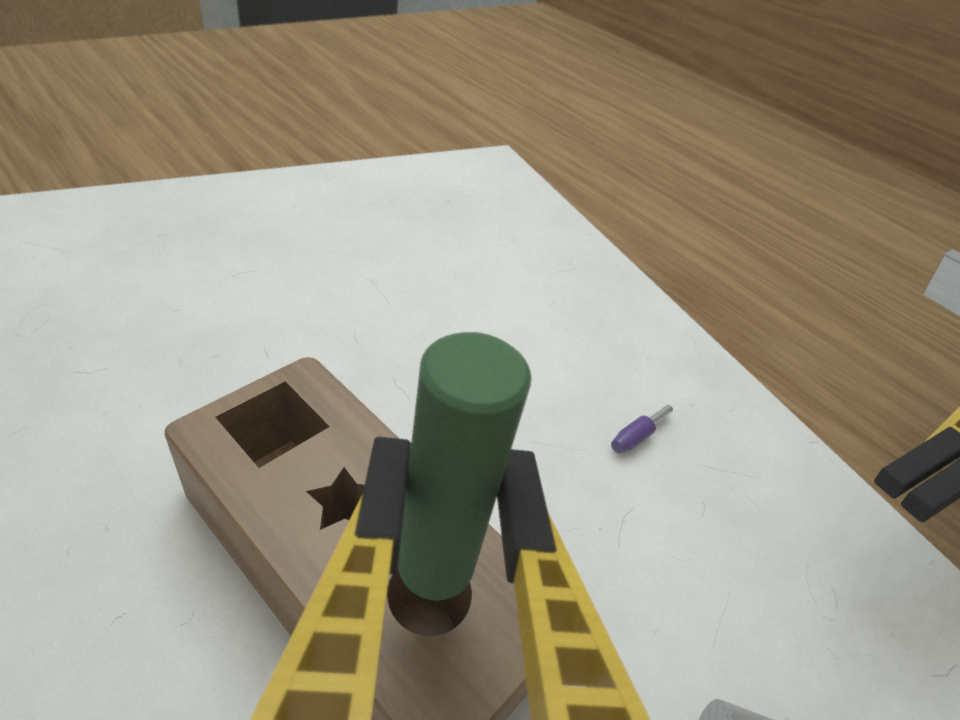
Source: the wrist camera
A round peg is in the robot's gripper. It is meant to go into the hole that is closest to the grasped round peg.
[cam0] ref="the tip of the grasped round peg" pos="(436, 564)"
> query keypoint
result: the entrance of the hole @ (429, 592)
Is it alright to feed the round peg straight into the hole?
Yes. It's lined up and straight, so slide it straight in.
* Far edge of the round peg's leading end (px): (442, 534)
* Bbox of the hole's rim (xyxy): [387, 553, 471, 636]
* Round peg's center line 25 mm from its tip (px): (446, 513)
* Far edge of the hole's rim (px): (437, 553)
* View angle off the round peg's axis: 27.1°
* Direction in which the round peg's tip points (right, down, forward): [-0.15, 0.71, 0.69]
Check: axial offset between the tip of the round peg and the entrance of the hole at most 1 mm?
No
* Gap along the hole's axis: 18 mm
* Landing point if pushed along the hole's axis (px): (429, 595)
